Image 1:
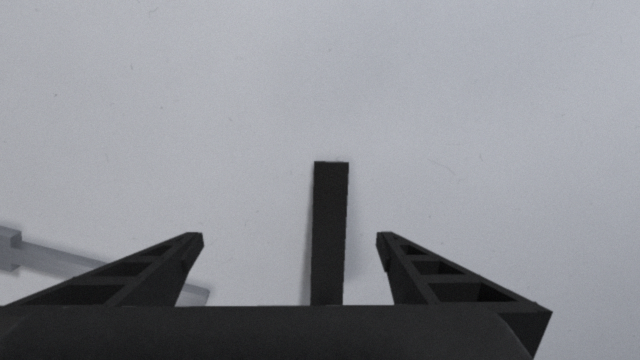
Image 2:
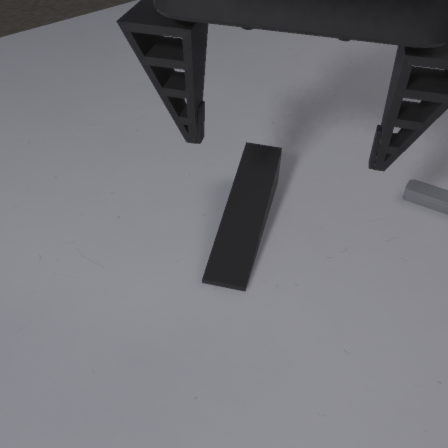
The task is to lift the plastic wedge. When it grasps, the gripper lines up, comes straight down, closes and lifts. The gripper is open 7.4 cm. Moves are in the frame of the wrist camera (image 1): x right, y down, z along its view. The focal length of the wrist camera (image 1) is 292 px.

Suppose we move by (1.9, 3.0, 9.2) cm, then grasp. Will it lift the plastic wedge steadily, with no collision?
Yes.

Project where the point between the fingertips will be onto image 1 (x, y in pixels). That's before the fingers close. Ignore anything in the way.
(328, 254)

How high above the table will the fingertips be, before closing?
0.7 cm

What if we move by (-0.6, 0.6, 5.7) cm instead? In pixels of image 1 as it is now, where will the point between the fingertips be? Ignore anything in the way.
(290, 230)

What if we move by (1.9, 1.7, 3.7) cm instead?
(331, 256)

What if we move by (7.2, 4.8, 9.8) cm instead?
(397, 275)

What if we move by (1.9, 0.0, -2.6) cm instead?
(337, 254)

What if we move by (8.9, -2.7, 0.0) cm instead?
(497, 175)

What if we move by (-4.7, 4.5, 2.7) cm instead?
(206, 314)

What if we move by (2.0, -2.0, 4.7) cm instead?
(333, 188)

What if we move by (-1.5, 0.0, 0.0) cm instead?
(255, 238)
